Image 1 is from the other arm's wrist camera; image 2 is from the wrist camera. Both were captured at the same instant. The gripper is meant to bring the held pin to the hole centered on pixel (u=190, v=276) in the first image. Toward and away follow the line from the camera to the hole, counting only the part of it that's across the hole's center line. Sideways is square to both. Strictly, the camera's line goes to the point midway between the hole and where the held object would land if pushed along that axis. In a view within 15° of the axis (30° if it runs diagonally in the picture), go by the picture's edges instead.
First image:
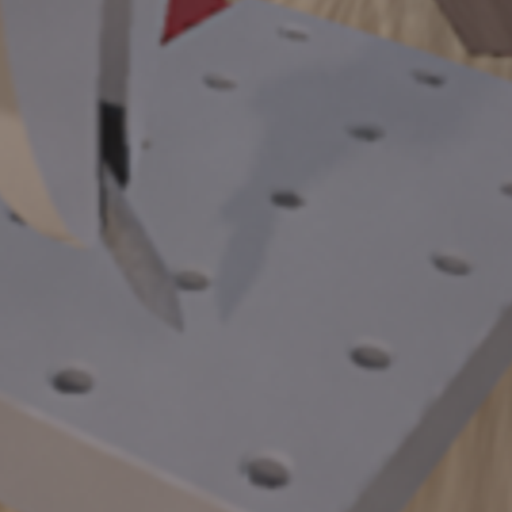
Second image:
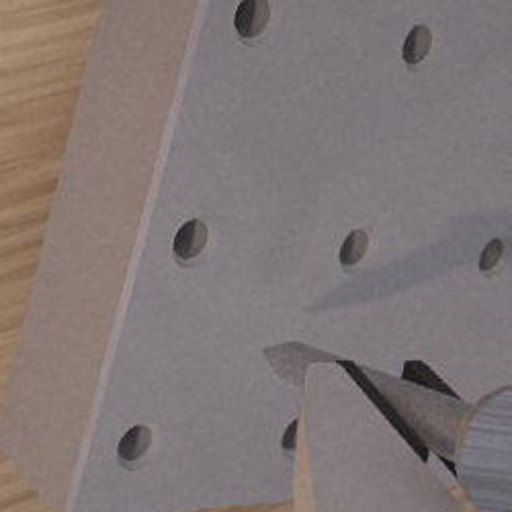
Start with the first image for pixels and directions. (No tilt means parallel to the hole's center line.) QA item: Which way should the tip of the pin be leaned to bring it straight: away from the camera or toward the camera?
The tip should be leaned 12.1° toward the camera.
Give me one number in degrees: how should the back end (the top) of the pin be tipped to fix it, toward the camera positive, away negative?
-12.1°
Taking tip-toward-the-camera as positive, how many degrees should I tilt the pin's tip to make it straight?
12.1 degrees
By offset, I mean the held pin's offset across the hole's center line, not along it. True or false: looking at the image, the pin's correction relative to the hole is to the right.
True
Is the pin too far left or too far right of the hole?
left
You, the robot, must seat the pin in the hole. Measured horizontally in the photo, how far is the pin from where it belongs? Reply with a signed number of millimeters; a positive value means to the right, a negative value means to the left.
-0.7 mm
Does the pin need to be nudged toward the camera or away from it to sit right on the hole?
Away from it
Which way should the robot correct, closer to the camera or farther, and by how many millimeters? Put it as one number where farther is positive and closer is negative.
+25.9 mm
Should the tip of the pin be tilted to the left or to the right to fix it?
The tip should be tilted to the left.
